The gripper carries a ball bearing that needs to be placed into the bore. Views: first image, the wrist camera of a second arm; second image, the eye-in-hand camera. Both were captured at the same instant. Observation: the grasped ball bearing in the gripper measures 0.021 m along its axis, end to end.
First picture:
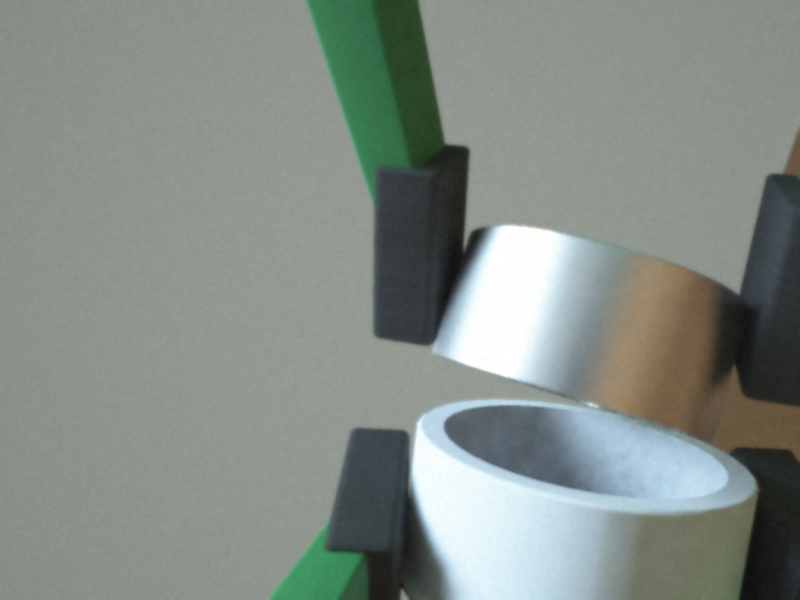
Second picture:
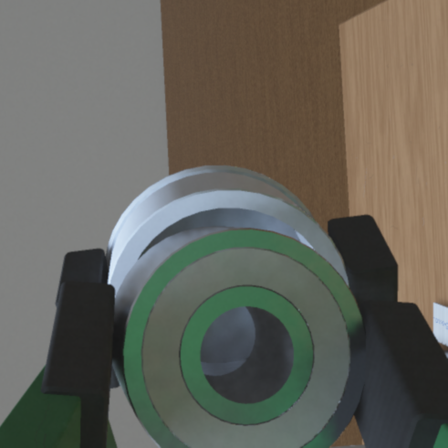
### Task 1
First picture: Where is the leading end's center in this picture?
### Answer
(564, 396)

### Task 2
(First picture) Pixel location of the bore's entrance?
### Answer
(579, 443)

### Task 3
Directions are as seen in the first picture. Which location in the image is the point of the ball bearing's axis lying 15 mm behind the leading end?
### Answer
(592, 306)

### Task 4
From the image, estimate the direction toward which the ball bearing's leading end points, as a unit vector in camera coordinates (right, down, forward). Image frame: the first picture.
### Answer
[-0.31, 0.95, -0.07]

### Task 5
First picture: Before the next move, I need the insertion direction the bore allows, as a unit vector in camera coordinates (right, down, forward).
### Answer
[-0.11, 0.99, 0.12]

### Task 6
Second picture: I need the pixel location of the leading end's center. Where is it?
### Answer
(215, 334)

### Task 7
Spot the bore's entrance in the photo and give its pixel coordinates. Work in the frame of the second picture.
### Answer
(227, 308)

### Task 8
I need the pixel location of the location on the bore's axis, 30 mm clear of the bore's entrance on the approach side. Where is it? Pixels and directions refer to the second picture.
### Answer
(251, 370)

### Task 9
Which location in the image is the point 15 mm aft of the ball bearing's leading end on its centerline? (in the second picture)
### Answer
(237, 348)

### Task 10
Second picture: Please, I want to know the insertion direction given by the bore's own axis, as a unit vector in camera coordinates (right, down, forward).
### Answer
[0.07, -0.17, 0.98]

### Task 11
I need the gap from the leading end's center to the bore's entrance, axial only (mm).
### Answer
8.0

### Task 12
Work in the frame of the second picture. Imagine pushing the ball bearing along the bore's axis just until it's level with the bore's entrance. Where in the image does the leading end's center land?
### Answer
(211, 319)

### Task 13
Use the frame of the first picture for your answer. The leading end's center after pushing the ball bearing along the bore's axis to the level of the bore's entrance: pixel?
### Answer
(557, 444)

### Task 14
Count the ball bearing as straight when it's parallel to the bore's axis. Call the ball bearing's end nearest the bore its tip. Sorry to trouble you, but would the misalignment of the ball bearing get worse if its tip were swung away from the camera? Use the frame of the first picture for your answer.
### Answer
No

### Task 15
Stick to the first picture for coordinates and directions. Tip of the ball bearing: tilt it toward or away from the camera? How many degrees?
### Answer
Away, 13°

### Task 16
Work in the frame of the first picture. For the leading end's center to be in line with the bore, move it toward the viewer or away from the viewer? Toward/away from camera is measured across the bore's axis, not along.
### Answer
away

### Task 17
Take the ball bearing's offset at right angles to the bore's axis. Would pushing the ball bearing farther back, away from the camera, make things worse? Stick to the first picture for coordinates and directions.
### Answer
No

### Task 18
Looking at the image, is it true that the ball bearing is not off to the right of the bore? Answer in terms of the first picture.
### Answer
Yes

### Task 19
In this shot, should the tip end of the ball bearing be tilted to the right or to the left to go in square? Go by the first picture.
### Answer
It should be tilted to the right.

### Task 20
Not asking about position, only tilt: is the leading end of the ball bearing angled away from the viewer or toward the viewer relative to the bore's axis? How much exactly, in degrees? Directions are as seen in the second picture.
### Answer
9° away
